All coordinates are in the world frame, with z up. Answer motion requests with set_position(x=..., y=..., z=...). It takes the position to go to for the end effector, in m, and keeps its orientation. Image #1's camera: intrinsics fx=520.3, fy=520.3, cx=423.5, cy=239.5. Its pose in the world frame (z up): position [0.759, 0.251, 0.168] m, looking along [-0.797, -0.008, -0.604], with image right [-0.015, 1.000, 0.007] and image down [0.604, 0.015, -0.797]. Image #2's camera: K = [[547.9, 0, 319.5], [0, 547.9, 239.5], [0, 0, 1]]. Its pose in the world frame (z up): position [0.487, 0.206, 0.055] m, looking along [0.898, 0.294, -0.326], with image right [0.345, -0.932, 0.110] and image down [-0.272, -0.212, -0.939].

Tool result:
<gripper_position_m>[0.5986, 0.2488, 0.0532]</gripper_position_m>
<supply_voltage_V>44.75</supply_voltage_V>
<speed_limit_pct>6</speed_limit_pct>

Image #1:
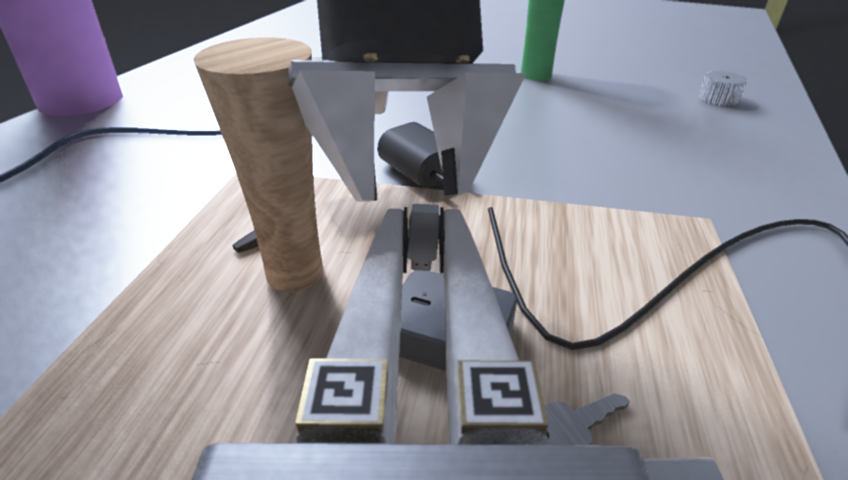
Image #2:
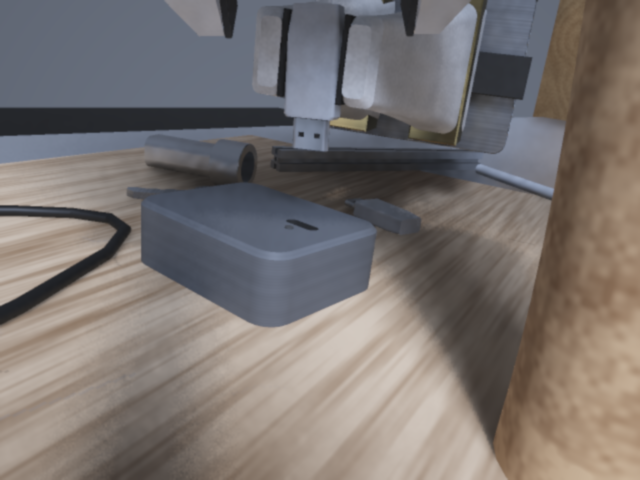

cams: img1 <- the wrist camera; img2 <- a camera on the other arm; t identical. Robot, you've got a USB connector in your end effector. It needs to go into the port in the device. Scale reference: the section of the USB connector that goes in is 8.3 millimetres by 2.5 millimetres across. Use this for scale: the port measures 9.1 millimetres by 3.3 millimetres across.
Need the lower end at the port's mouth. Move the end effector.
set_position(x=0.5987, y=0.2488, z=0.0357)
